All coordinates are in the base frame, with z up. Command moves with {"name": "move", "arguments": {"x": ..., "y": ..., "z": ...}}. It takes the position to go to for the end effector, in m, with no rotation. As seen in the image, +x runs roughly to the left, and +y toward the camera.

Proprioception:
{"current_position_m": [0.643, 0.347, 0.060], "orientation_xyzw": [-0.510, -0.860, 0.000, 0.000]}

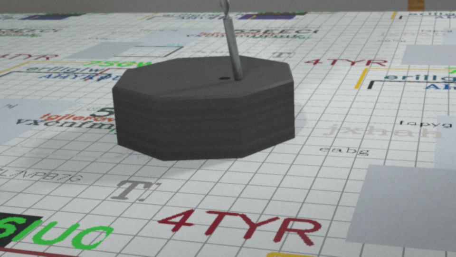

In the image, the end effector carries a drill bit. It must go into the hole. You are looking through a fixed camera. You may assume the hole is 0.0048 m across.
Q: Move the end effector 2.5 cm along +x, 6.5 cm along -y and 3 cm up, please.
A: {"name": "move", "arguments": {"x": 0.668, "y": 0.282, "z": 0.090}}
